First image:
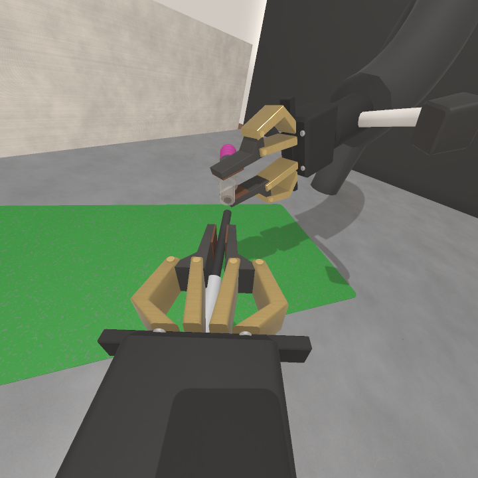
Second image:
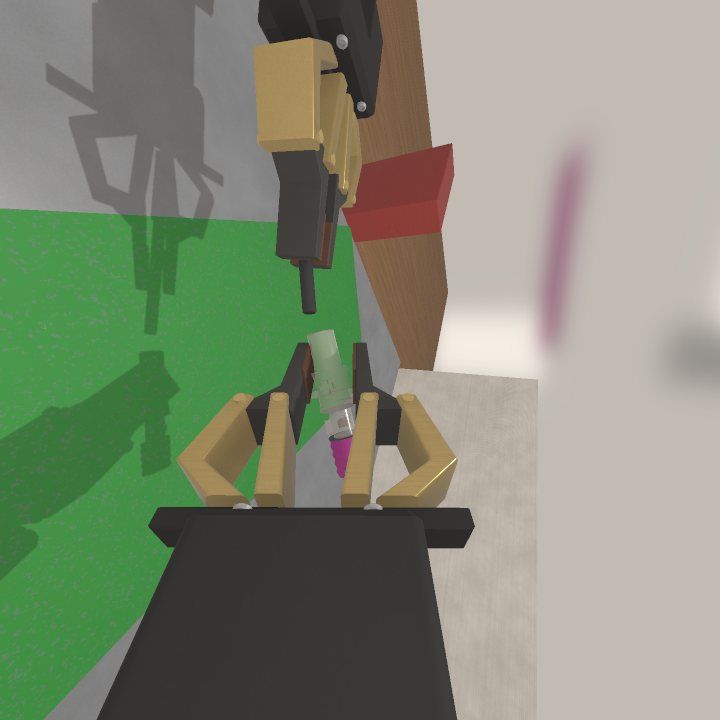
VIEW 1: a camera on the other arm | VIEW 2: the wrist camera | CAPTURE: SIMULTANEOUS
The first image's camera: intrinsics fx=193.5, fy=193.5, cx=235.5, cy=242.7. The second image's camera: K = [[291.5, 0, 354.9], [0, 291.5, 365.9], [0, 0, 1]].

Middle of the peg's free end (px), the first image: x=227, y=212
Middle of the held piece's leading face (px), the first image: x=227, y=200
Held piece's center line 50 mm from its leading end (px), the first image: x=228, y=164
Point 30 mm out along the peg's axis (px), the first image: x=231, y=191
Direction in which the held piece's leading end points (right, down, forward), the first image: [0.01, 0.85, -0.52]
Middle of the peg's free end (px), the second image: x=309, y=313
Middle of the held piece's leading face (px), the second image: x=320, y=332
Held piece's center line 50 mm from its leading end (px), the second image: x=343, y=427
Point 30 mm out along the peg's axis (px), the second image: x=314, y=371
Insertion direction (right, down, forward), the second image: [-0.08, -1.00, 0.05]
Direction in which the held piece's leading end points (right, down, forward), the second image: [-0.24, -0.97, -0.03]
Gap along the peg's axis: 10.5 mm
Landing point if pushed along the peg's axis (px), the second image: x=318, y=312
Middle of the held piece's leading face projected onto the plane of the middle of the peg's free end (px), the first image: x=225, y=208
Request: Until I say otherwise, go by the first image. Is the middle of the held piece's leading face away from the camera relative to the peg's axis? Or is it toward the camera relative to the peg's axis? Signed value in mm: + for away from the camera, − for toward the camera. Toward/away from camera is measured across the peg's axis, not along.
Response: -4.0
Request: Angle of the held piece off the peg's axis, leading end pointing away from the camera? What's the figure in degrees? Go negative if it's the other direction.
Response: 6
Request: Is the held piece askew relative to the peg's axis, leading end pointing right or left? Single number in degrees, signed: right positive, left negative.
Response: 8
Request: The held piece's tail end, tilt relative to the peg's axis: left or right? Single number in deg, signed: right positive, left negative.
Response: -8
